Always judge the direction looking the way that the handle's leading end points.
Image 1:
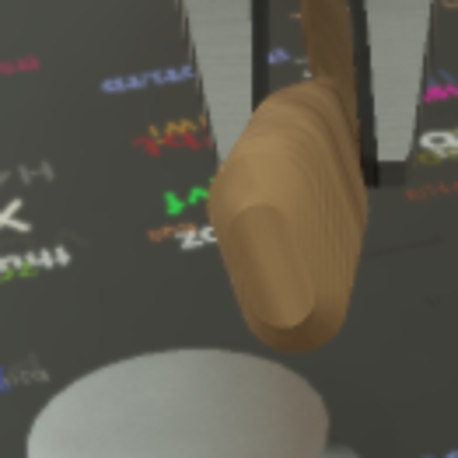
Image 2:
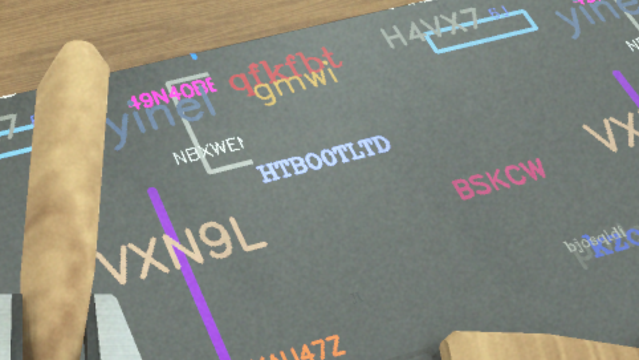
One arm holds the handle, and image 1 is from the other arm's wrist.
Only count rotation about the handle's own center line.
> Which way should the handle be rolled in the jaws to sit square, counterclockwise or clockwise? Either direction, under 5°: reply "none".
counterclockwise
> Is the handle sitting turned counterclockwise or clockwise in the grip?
clockwise
